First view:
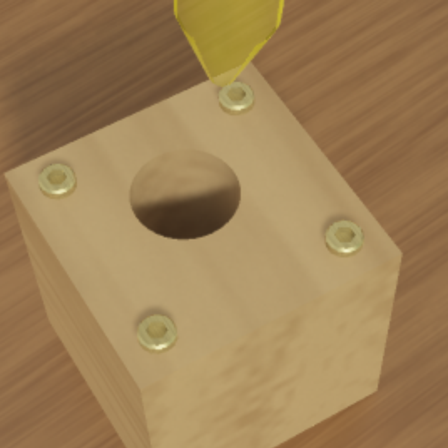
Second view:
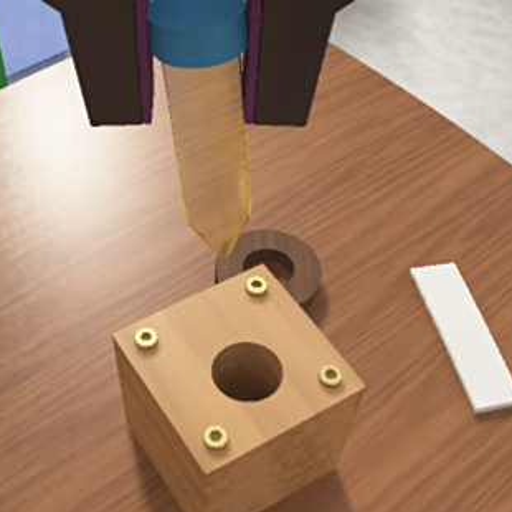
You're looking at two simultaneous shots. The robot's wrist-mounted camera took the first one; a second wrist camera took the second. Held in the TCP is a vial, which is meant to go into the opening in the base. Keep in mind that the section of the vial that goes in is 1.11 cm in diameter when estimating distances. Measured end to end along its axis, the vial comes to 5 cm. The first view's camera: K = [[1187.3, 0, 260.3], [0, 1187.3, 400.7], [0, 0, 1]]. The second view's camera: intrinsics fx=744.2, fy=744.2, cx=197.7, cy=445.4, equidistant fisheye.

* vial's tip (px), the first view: (221, 76)
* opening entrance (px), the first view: (185, 193)
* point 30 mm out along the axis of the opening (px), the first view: (170, 29)
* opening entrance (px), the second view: (247, 371)
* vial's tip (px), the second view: (222, 251)
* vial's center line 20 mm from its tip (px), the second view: (213, 168)
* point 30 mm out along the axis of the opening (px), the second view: (256, 277)
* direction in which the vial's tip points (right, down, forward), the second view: [0.09, 0.46, 0.88]
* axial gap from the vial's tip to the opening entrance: 29.5 mm
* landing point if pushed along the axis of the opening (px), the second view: (218, 345)
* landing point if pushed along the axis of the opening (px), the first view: (228, 233)

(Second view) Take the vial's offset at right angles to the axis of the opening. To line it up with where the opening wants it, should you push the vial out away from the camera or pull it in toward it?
Pull in

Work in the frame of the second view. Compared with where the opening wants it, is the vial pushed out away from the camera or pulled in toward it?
Pushed out

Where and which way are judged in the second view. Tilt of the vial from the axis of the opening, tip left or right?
right

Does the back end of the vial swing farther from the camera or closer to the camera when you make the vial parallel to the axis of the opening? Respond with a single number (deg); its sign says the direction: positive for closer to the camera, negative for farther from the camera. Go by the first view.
0
